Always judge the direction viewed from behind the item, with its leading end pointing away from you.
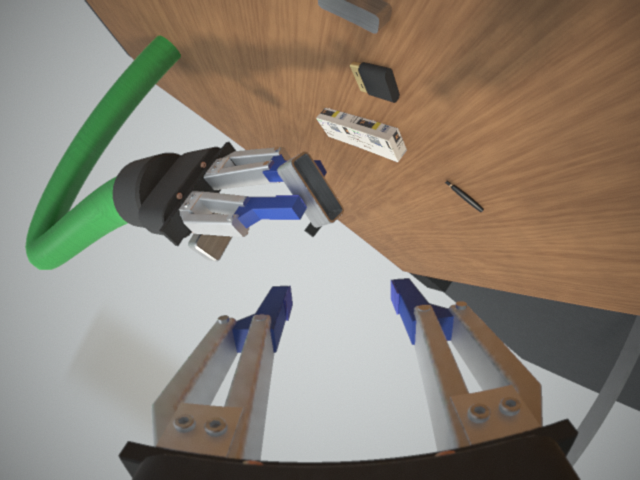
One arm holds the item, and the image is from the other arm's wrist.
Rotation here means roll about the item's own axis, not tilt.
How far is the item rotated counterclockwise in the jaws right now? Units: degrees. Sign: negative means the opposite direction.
17
